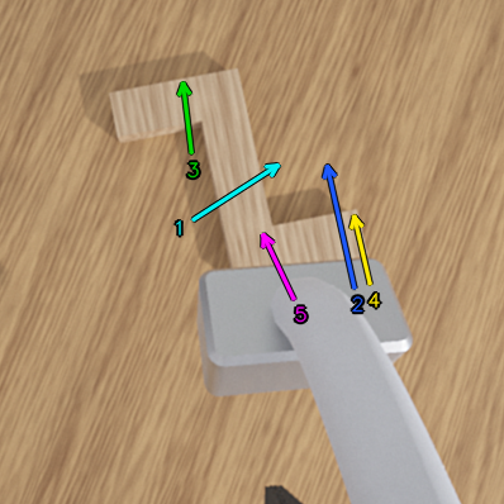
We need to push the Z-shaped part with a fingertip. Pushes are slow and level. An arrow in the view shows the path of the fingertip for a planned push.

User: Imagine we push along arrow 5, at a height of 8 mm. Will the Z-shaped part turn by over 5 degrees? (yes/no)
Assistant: no
